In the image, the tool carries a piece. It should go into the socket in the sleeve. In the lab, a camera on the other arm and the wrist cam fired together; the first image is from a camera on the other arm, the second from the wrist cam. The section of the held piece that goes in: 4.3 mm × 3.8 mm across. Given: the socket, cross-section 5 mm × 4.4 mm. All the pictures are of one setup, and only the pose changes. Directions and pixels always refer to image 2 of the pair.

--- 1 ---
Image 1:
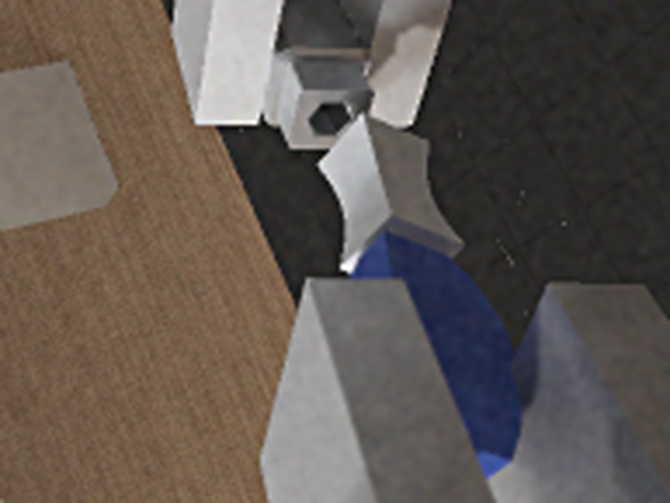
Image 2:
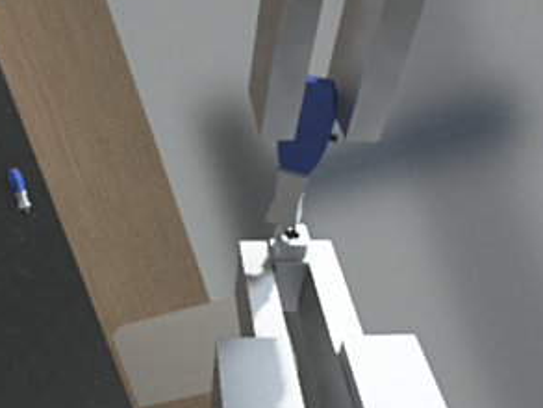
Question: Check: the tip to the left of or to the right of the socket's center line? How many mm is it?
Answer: Left, 3.6 mm
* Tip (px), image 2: (279, 232)

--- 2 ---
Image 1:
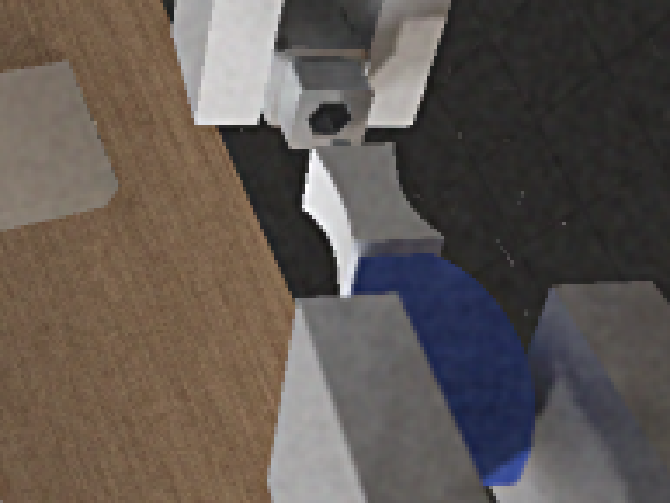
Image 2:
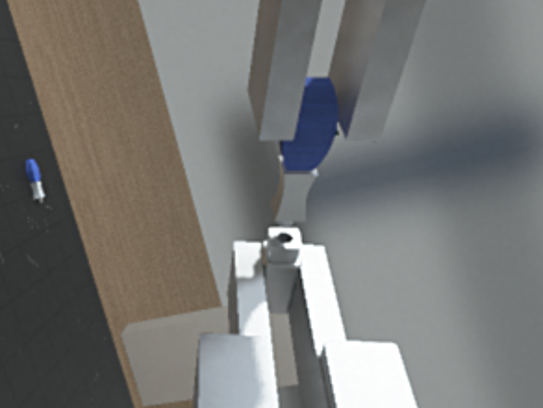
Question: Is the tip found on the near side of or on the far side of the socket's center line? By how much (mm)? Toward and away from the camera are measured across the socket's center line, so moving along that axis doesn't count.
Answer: Far side, 2.1 mm
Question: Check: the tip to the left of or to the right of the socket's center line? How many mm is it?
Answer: Left, 0.9 mm
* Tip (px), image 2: (284, 225)

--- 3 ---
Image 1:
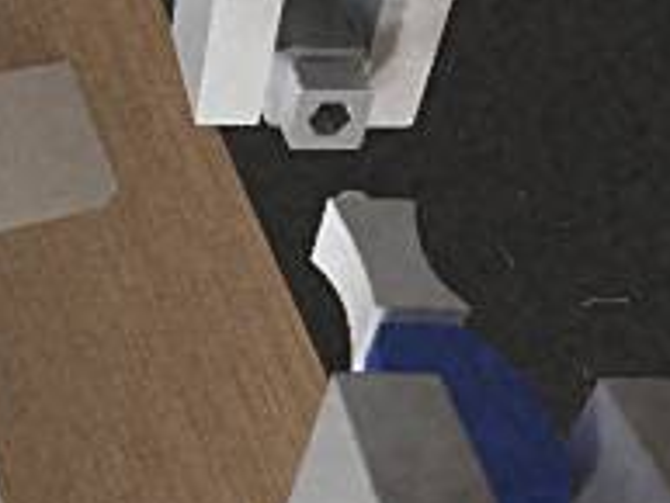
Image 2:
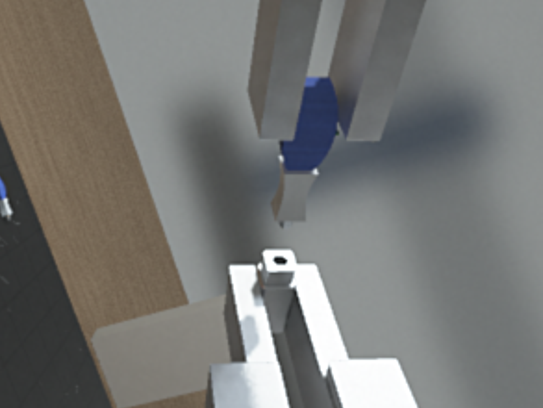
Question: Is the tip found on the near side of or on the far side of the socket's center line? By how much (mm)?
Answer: Far side, 3.1 mm
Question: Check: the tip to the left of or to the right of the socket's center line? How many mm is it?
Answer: Left, 0.8 mm
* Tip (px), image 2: (285, 225)

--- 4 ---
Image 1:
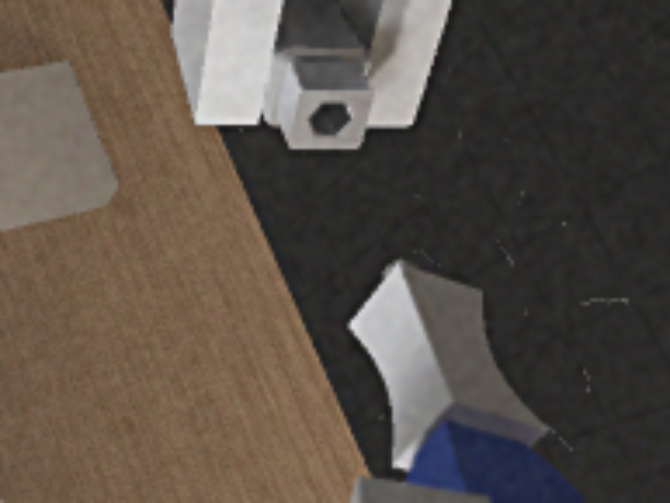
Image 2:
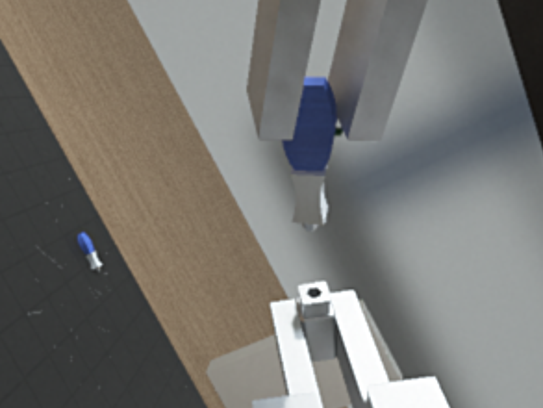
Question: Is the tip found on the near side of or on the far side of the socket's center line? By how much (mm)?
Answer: Far side, 0.3 mm
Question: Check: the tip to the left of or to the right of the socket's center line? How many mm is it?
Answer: 0.0 mm
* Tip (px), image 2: (309, 229)
